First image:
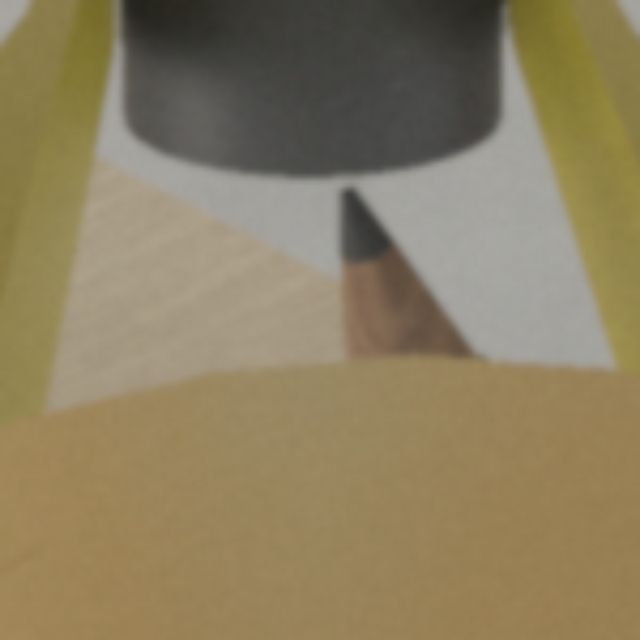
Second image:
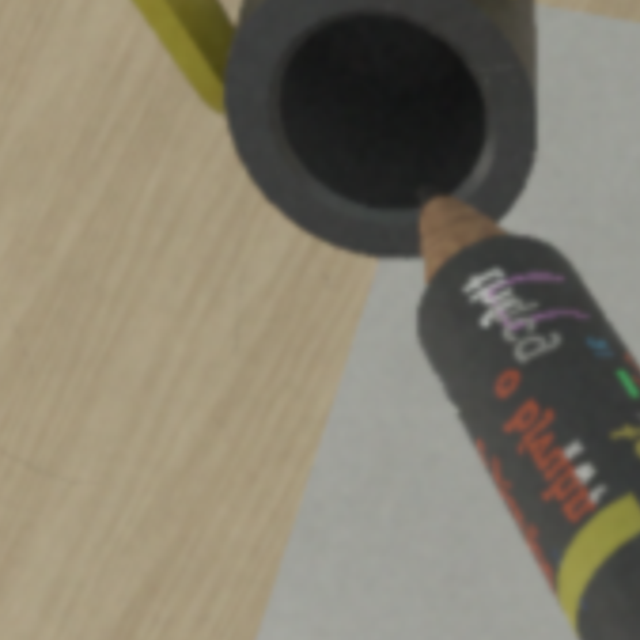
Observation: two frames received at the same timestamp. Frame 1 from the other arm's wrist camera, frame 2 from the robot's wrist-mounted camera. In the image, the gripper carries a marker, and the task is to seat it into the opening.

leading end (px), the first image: x=347, y=191
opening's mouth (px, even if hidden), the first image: x=312, y=108
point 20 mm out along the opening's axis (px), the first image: x=313, y=312
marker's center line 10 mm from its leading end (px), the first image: x=377, y=279
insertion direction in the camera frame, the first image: [-0.01, -0.97, -0.23]
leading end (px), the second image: x=427, y=190
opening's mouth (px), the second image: x=383, y=122
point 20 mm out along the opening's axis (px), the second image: x=374, y=217
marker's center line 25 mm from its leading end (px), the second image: x=500, y=312
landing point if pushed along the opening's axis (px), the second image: x=429, y=145
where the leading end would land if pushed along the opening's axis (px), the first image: x=347, y=92
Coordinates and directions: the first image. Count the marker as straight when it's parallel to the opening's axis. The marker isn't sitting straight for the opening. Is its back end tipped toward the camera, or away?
Away
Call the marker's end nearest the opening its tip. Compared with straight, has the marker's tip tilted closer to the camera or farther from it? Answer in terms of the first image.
Closer to the camera.
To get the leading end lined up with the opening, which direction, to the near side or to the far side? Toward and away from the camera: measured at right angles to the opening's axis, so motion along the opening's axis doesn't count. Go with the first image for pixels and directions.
near side
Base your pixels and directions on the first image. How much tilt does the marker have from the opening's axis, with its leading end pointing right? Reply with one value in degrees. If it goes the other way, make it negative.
-17
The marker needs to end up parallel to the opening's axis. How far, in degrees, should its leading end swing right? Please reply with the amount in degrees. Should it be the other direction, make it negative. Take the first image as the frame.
17
